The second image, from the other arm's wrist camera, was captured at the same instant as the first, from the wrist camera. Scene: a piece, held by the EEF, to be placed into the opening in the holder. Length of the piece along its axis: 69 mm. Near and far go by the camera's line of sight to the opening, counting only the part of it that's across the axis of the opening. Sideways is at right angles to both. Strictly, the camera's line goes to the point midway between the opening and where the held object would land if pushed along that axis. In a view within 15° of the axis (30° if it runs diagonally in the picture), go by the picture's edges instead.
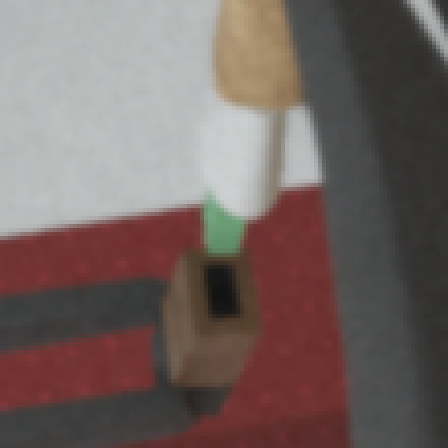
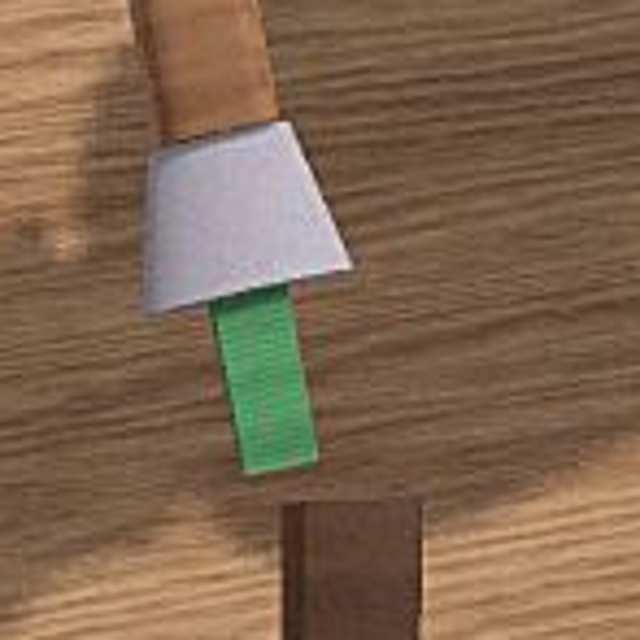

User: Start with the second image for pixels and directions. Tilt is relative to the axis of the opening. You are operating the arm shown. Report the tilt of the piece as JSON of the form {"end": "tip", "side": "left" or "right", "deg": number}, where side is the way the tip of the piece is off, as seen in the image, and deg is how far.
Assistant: {"end": "tip", "side": "right", "deg": 11}
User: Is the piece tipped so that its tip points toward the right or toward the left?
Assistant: Its tip points toward the right.
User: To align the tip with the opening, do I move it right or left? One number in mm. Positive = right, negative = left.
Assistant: +5
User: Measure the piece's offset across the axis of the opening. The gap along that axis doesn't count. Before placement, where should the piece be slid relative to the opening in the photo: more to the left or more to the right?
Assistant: It should be slid more to the right.
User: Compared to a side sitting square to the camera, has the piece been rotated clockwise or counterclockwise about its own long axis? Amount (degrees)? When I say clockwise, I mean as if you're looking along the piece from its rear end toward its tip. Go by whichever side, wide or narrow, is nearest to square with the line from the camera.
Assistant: Unclear from this view: probably between 14° clockwise and 14° counterclockwise. I'd look again from closer, or from another side.
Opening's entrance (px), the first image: (222, 290)
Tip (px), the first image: (220, 230)
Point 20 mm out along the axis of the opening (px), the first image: (262, 198)
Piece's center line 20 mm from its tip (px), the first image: (253, 95)
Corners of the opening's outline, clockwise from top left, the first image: (201, 263), (234, 262), (243, 318), (209, 319)
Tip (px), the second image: (280, 468)
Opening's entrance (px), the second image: (350, 501)
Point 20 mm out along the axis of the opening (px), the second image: (352, 212)
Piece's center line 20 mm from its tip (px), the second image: (226, 185)
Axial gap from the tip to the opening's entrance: 2 mm
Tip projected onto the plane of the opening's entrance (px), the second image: (280, 503)
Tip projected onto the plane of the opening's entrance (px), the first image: (215, 241)
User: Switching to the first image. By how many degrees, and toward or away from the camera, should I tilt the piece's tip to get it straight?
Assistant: 10 degrees, away from the camera.
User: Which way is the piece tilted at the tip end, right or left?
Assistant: Right
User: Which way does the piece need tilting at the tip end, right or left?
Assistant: Left
